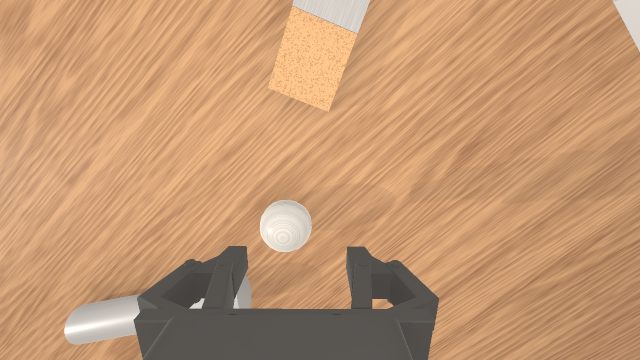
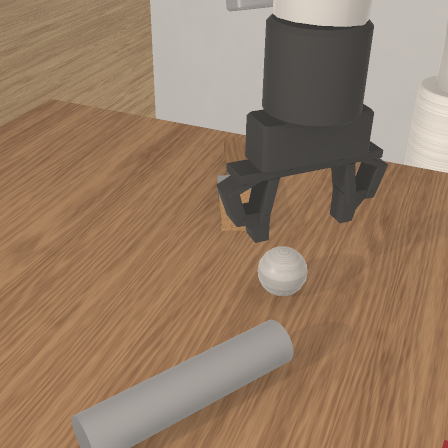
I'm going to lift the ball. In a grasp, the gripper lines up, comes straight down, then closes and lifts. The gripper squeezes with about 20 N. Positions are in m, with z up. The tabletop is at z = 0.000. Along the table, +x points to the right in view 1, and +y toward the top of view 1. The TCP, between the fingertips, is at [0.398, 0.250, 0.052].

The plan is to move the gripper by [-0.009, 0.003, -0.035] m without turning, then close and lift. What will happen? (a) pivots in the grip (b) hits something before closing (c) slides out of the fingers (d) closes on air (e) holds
e

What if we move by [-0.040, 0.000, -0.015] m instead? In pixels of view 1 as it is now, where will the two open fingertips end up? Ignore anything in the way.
[186, 243] and [276, 243]

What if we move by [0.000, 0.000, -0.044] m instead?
[263, 221] and [339, 222]

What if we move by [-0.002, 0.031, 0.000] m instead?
[237, 204] and [343, 204]

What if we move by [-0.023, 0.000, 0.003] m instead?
[201, 261] and [303, 261]
